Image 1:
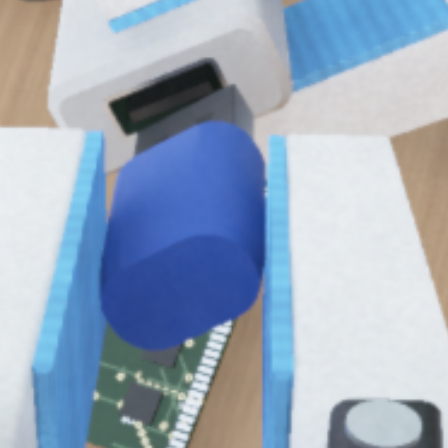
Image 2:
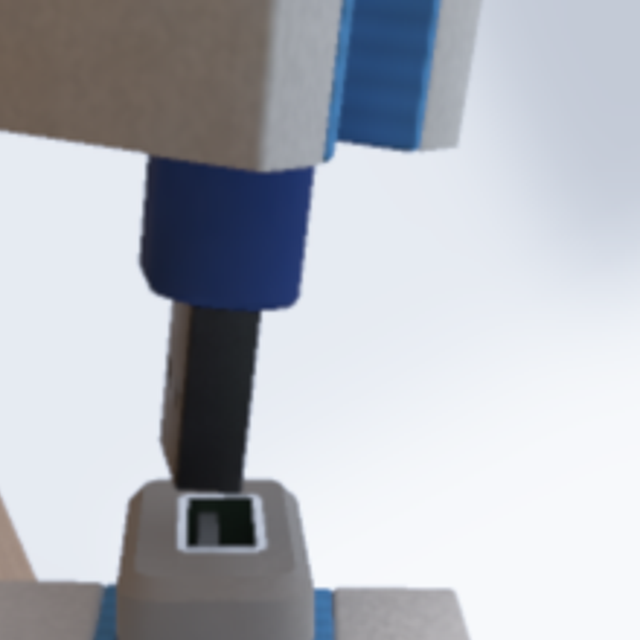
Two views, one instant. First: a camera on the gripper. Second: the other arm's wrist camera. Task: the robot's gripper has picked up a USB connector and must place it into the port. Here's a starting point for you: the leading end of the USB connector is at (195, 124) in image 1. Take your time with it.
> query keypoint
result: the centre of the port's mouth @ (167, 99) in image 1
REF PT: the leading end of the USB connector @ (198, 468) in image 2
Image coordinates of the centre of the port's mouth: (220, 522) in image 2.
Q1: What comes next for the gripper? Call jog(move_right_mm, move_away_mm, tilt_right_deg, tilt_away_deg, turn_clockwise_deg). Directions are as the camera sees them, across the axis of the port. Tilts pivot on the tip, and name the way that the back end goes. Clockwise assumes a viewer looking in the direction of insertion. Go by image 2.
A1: jog(1.5, 2.6, -6, 0, 6)
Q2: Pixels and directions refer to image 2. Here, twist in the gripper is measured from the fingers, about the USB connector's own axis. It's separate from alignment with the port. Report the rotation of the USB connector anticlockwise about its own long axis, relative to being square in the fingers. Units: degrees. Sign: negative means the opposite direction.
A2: 31
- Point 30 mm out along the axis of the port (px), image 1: (164, 267)
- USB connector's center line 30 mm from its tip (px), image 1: (181, 275)
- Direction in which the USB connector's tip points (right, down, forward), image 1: [0.02, -0.53, 0.85]
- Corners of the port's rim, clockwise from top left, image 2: (187, 497), (252, 497), (257, 549), (185, 549)
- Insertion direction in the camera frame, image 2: [0.00, 0.91, 0.41]
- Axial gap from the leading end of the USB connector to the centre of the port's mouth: 4.6 mm
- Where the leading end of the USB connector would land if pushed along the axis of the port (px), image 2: (199, 533)
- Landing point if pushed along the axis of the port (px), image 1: (195, 102)
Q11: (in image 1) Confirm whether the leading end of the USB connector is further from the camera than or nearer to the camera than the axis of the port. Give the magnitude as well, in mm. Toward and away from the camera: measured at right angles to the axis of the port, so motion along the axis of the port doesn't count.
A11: Further, 0.3 mm
